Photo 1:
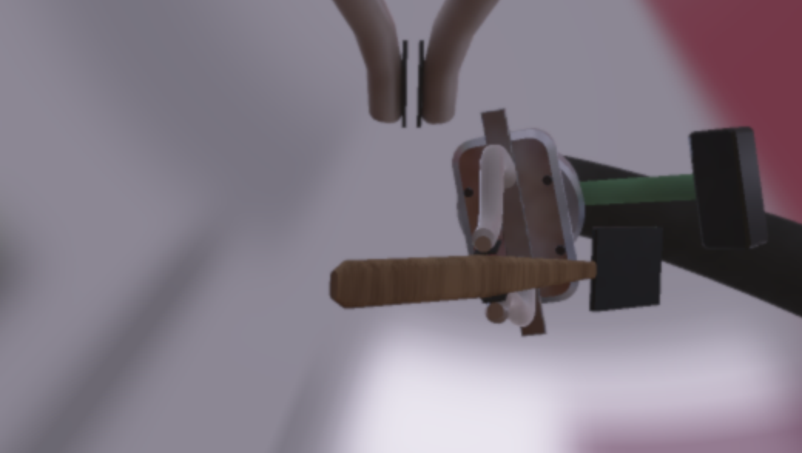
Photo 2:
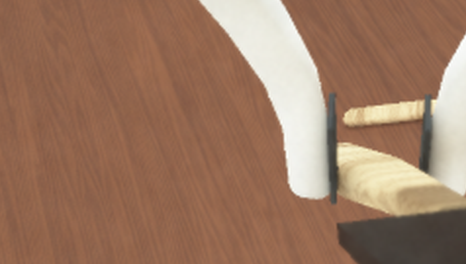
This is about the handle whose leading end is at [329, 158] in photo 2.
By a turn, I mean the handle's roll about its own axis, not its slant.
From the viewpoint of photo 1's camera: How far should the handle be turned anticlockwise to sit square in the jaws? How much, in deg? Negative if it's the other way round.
7
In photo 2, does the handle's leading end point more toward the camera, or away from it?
away
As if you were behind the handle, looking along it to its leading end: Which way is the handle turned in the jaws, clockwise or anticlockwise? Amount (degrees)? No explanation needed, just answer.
7 degrees anticlockwise
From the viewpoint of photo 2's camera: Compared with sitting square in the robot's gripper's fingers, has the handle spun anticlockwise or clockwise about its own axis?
anticlockwise
